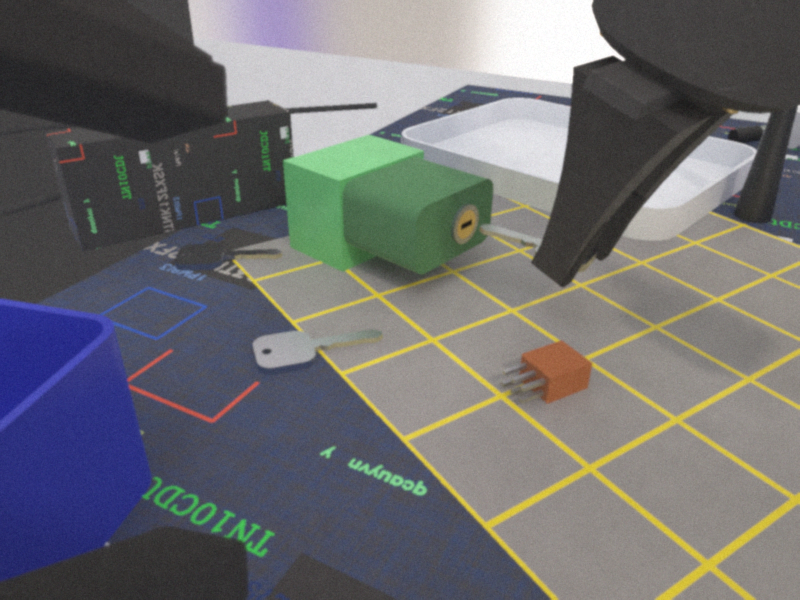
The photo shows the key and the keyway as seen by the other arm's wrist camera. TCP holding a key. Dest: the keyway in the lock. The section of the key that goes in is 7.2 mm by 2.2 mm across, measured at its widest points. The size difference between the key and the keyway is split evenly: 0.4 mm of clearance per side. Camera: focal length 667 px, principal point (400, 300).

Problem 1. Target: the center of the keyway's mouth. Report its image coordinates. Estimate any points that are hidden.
(466, 224)

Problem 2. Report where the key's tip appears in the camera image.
(480, 227)

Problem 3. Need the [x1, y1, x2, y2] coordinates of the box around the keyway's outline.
[460, 218, 472, 230]

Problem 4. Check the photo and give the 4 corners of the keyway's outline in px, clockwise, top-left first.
(461, 224), (472, 218), (471, 224), (460, 230)

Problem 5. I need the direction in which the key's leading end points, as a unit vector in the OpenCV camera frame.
[-0.84, -0.32, 0.44]

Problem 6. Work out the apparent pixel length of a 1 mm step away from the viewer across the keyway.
1.2

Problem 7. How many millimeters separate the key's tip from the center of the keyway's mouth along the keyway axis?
7.8 mm

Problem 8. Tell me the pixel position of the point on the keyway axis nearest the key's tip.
(480, 229)

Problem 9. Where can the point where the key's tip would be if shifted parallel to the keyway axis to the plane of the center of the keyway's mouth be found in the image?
(466, 222)

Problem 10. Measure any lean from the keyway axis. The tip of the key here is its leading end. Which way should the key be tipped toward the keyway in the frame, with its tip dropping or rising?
rising

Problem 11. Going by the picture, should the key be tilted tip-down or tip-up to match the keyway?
tip-up

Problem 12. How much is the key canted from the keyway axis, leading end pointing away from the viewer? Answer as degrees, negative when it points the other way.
-9

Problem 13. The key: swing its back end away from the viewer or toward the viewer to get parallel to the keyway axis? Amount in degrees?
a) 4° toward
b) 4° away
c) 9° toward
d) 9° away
c

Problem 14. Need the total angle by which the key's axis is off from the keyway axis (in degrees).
10

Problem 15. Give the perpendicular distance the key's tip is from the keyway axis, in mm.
0.9
